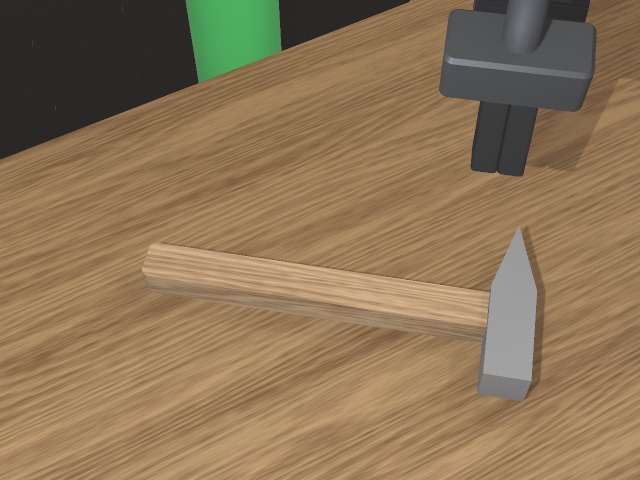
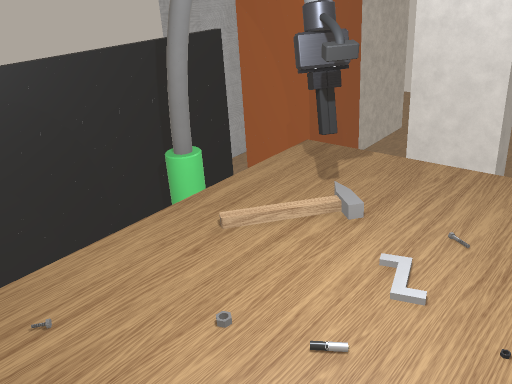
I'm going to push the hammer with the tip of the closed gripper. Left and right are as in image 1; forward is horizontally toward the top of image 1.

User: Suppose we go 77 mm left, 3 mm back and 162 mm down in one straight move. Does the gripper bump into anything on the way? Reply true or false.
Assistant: true
